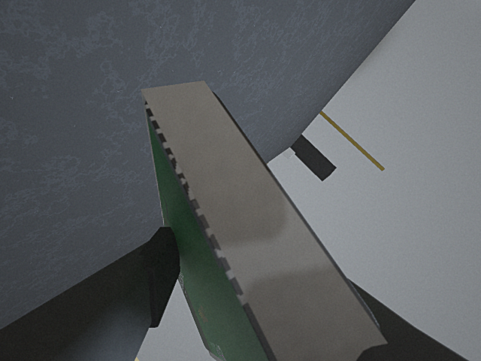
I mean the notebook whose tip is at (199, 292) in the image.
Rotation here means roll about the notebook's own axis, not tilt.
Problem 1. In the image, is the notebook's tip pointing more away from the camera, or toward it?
away
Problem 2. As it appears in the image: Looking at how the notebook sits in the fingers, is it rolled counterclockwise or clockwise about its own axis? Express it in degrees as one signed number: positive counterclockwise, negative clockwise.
29.5
